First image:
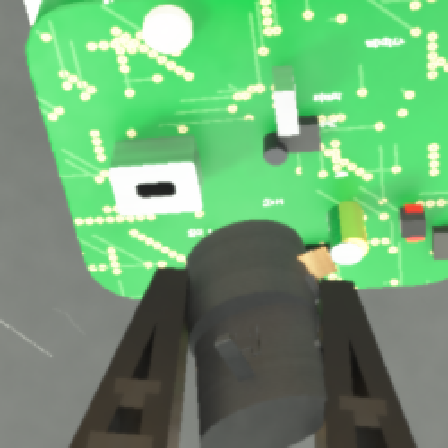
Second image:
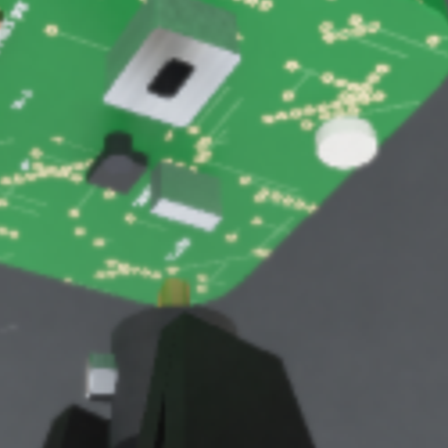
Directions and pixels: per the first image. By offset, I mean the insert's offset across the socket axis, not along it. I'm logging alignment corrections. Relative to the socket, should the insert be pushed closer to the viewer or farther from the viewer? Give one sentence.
It should be pushed farther from the viewer.
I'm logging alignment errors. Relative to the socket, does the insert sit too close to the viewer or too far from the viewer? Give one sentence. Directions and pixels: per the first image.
It sits too close to the viewer.
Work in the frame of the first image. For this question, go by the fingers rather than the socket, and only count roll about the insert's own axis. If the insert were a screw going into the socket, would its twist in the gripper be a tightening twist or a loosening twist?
It would be a loosening twist of 26 degrees.
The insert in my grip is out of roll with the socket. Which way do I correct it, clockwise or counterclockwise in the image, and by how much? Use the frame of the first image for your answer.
Clockwise, by 17°.
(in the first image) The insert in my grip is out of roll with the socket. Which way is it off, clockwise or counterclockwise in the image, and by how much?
Counterclockwise, by 17°.
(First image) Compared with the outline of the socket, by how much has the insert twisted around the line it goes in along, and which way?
Anticlockwise, 17°.
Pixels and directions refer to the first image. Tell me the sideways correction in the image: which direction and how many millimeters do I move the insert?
Left, 13.6 mm
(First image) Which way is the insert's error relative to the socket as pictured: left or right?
Right
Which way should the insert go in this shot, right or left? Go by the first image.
It should go left.
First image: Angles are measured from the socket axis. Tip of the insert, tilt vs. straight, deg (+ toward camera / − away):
-5°
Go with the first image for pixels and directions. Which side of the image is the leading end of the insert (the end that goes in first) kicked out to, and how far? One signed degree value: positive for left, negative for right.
5°
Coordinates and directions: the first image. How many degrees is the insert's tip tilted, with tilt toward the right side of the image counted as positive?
-5°
